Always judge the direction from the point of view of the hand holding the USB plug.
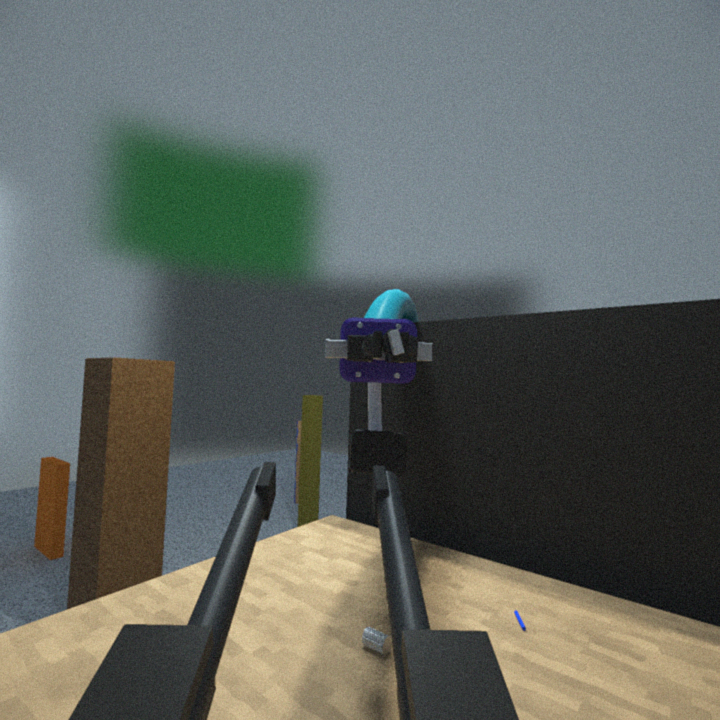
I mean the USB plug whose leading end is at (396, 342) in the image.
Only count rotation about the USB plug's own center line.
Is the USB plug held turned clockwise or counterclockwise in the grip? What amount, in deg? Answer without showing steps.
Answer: clockwise, 16°
